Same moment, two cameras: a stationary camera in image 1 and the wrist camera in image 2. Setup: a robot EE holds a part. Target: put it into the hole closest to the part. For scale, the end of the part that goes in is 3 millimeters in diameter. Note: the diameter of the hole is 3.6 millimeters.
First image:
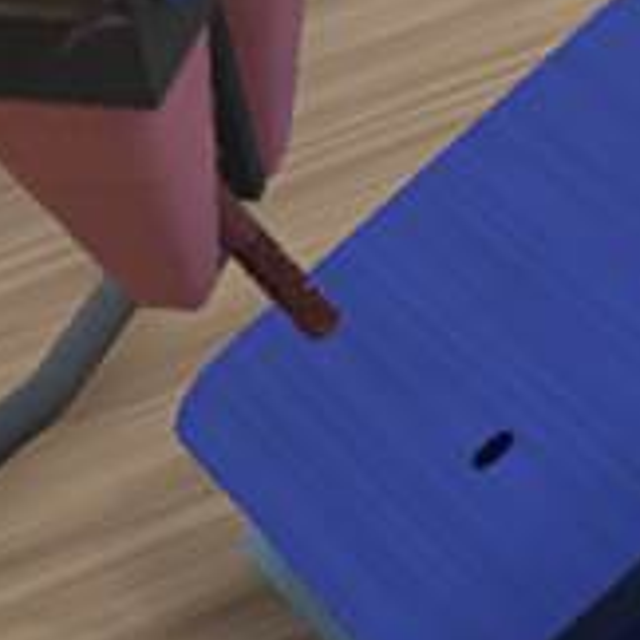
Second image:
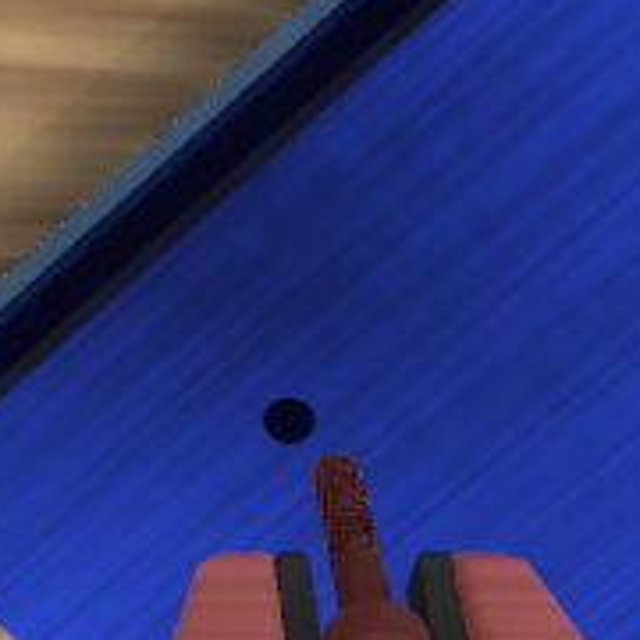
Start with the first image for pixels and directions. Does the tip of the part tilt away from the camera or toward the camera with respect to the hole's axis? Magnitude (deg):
Away, 1 deg

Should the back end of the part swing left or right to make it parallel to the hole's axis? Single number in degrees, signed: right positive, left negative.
+1

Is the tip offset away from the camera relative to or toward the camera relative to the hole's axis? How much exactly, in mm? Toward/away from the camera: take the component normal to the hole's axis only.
Away, 3.9 mm

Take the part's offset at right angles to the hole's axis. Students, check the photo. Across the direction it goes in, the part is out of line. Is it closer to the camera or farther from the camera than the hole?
Farther

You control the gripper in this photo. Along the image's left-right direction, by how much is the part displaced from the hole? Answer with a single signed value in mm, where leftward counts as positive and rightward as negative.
+3.0 mm

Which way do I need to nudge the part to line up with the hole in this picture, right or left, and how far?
Right, 3.0 mm
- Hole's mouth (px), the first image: (493, 450)
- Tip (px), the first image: (324, 326)
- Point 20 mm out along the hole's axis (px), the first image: (310, 239)
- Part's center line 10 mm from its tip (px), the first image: (230, 224)
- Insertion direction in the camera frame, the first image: [0.62, 0.71, 0.33]
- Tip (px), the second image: (336, 472)
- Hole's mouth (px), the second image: (289, 420)
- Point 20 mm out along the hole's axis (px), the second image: (338, 626)
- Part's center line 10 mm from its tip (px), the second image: (361, 586)
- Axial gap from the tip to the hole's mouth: 13.0 mm
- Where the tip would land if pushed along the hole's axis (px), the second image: (304, 356)
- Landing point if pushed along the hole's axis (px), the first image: (442, 460)
